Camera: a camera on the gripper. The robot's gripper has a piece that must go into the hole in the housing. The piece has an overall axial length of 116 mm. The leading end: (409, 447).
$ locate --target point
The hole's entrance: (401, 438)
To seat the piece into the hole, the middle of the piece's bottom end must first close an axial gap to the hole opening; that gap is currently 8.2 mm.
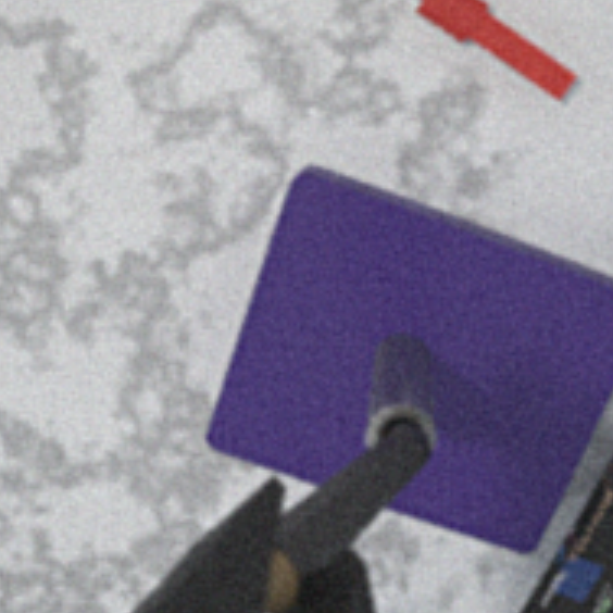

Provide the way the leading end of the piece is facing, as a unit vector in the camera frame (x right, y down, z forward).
[0.22, -0.11, 0.97]
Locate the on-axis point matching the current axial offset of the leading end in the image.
(401, 452)
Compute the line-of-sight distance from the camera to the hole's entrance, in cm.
21.8 cm
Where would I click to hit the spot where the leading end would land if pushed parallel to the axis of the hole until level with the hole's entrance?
(409, 433)
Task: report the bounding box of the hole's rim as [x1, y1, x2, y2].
[376, 415, 425, 460]
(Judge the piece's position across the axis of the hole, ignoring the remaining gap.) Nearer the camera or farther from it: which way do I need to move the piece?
Farther from it.
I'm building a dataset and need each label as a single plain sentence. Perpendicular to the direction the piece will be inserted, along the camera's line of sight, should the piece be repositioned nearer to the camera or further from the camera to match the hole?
It should be repositioned further from the camera.
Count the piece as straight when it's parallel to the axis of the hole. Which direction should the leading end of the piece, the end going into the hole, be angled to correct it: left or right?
left
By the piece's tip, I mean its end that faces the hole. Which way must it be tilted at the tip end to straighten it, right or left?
left
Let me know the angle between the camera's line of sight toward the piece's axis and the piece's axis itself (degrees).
15.2 deg
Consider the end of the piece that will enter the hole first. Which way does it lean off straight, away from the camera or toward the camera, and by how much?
Away from the camera, 13.2°
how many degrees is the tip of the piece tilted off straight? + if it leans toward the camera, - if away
-13.2°
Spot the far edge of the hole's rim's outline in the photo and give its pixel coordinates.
(401, 460)
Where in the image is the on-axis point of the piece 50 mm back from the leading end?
(352, 499)
